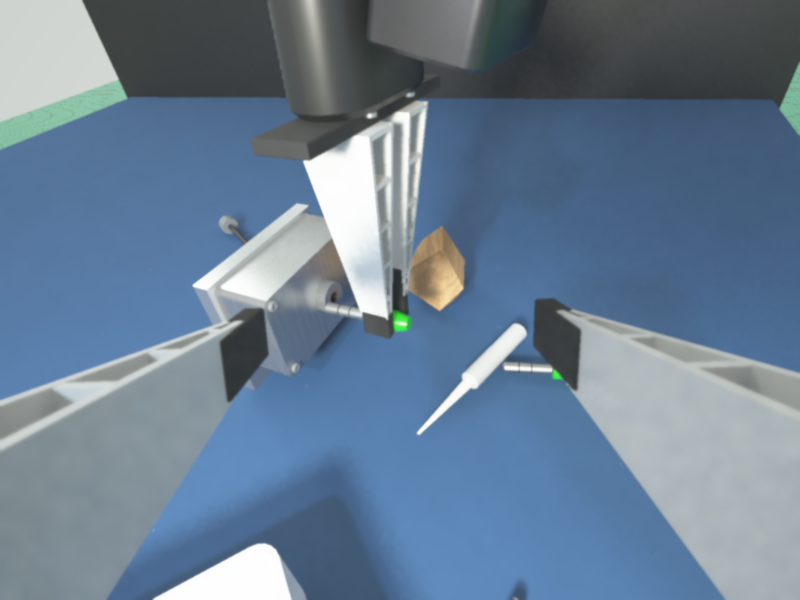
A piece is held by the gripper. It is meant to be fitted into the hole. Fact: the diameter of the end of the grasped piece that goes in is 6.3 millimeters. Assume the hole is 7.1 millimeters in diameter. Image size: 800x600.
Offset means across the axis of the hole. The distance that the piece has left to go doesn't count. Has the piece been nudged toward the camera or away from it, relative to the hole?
Toward it

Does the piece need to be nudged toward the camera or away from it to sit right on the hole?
Away from it

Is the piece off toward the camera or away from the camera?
toward the camera

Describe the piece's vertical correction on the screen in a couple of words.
Move it up

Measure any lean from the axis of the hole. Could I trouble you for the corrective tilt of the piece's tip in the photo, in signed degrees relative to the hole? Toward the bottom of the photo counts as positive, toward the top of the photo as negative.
-3°
